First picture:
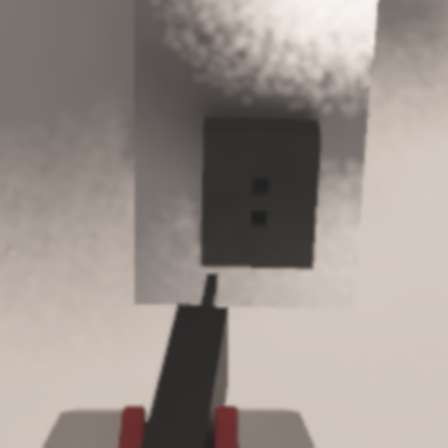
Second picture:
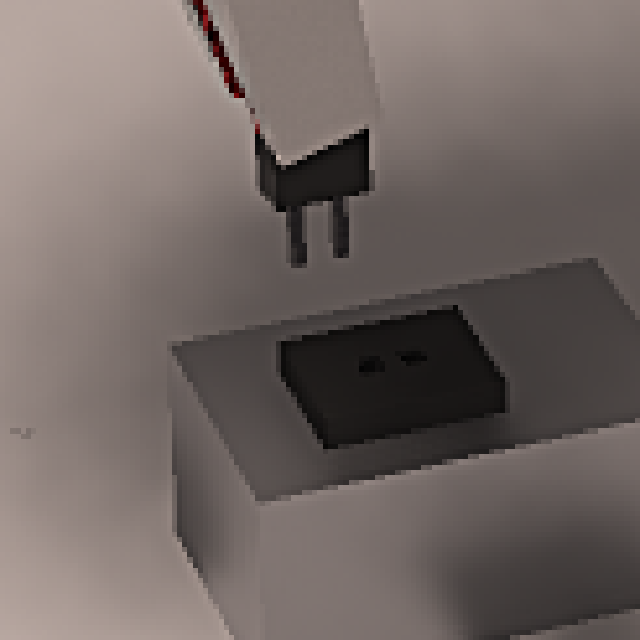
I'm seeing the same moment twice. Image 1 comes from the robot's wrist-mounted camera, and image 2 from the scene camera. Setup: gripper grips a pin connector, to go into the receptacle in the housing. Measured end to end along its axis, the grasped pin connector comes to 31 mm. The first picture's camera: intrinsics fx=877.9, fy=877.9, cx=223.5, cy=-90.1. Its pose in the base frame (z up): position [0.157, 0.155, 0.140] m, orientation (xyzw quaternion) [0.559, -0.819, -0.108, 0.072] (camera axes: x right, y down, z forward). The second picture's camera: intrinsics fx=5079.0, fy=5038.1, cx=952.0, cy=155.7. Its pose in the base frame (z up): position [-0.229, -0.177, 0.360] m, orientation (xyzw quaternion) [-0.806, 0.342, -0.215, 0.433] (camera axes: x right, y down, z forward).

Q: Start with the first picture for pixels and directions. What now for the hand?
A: Swing the pin connector's rear end 7 deg to the right, pivoting on its tip. Move the pin connector 6.5 mm to the right and 5.9 mm toward the viewer. Then slide it straight in.
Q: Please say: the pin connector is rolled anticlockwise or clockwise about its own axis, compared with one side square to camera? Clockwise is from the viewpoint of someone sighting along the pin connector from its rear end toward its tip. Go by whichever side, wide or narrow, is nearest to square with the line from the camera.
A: anticlockwise
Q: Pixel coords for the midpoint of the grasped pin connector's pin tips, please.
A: [213, 295]
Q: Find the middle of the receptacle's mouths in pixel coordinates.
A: [259, 202]
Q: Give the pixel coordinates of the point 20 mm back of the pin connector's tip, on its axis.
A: [187, 420]
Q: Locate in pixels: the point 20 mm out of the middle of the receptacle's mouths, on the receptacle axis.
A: [265, 300]
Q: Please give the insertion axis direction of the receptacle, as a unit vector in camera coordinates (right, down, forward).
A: [0.00, -0.26, 0.97]
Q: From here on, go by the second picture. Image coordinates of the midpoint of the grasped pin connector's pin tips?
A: [319, 259]
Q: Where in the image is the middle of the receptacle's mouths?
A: [391, 360]
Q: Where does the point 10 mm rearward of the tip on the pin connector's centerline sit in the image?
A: [314, 180]
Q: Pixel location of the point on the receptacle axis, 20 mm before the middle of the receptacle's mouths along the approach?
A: [390, 213]
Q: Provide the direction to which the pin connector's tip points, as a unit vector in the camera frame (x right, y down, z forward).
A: [0.00, 0.90, 0.44]
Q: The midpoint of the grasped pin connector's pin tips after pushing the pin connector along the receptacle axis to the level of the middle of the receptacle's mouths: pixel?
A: [321, 342]
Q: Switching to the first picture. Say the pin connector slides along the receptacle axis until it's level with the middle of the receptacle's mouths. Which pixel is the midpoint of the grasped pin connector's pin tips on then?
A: [214, 240]
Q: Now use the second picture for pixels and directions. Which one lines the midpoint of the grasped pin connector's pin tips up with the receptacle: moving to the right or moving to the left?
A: right
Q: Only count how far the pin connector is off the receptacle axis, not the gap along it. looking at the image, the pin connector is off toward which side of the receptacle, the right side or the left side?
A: the left side
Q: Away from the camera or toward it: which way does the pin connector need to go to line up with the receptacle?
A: toward
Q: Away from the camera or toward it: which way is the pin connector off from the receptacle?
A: away
